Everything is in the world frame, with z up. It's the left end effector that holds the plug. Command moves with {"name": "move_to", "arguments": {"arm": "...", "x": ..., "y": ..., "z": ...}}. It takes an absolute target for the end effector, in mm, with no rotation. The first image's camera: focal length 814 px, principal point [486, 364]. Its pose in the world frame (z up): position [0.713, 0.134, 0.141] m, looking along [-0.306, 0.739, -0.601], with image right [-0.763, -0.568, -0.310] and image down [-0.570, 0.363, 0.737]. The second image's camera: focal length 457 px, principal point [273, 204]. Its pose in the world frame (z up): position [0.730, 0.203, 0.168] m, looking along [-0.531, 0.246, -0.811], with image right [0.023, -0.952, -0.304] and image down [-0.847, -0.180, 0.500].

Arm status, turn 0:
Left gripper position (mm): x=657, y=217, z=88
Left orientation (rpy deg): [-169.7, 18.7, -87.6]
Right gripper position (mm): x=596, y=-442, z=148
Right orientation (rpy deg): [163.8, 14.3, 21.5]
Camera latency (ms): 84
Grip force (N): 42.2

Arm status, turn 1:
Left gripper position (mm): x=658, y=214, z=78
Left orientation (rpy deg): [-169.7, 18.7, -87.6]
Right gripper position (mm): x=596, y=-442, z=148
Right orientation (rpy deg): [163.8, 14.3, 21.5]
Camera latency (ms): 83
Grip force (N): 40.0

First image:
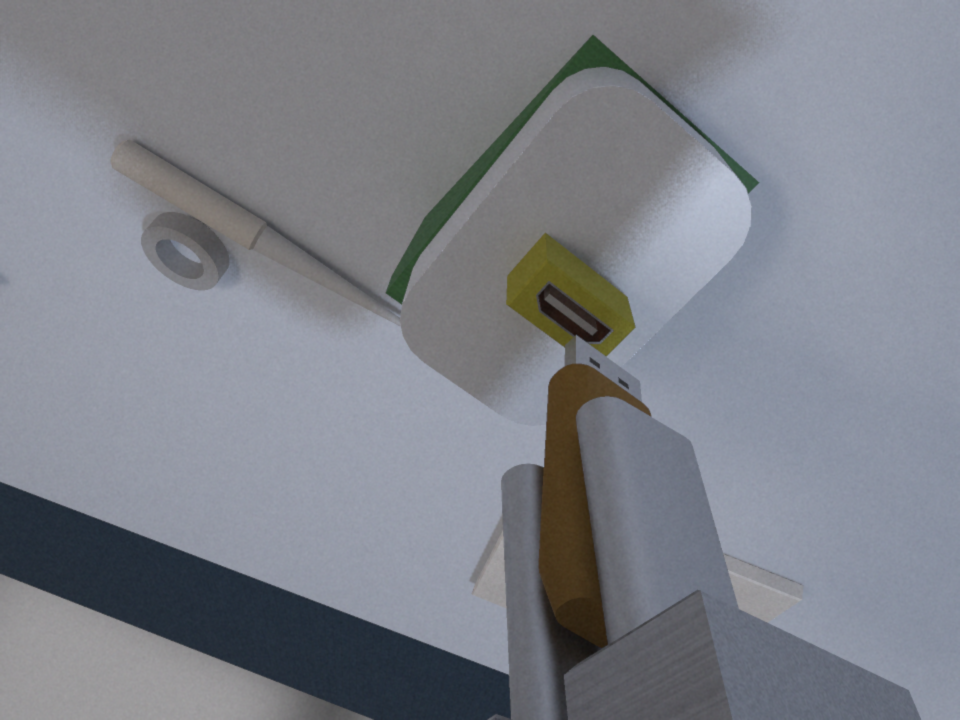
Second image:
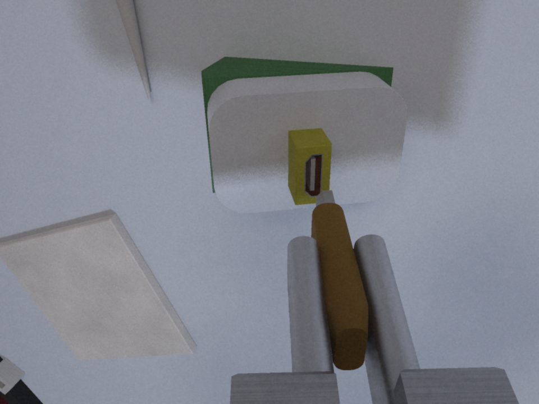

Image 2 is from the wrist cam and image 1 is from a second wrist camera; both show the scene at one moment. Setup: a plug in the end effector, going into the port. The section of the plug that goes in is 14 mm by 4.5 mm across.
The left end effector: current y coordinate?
214 mm
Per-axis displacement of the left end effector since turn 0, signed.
x=1, y=-3, z=-10
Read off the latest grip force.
40.0 N
